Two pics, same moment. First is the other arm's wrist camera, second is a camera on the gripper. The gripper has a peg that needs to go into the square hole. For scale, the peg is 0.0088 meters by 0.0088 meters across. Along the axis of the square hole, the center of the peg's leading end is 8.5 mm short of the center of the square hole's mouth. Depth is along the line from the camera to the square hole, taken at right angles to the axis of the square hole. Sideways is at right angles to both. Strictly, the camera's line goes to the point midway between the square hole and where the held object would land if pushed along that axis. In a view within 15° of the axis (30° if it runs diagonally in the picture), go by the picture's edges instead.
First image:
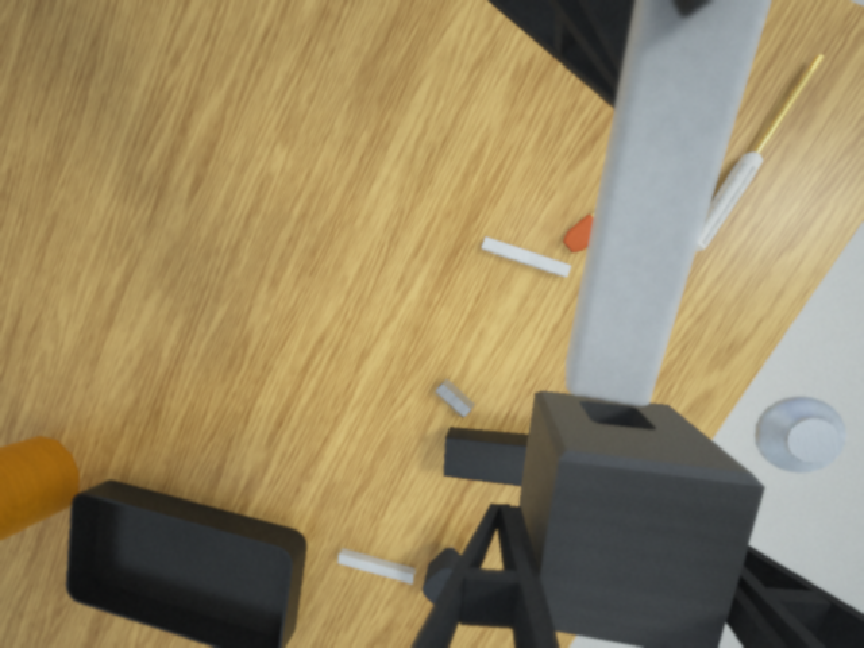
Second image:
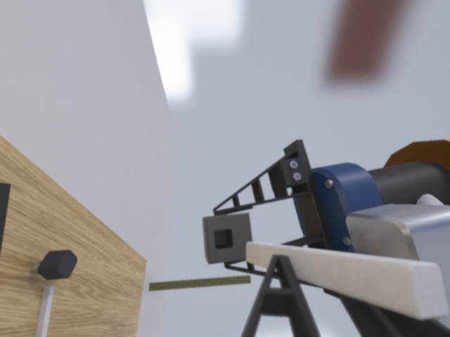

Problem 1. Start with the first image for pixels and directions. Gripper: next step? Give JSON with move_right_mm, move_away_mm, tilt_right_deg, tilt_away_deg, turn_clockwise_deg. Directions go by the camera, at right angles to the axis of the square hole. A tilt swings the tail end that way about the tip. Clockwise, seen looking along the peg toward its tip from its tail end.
{"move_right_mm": 2.1, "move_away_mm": 14.1, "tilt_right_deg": -3, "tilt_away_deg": 10, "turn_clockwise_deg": -9}

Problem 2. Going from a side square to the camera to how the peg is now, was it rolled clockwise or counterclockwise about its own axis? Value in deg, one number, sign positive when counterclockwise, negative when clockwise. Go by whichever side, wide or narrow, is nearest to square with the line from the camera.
10.2
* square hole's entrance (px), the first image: (615, 414)
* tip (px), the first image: (603, 383)
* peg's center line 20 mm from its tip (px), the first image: (645, 209)
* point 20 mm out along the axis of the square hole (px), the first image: (639, 284)
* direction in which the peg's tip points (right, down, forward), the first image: [-0.04, 0.92, 0.40]
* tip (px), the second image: (254, 252)
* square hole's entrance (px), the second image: (223, 239)
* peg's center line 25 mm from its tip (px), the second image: (287, 259)
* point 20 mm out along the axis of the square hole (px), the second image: (230, 241)
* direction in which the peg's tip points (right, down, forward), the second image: [-0.33, 0.23, 0.91]
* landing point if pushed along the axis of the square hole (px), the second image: (249, 250)
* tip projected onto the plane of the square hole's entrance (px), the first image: (591, 447)

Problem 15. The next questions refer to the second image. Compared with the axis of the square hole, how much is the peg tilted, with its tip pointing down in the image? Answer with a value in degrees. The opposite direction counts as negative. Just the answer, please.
0.6

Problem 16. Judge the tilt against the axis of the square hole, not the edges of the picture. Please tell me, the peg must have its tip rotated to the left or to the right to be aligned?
To the right.
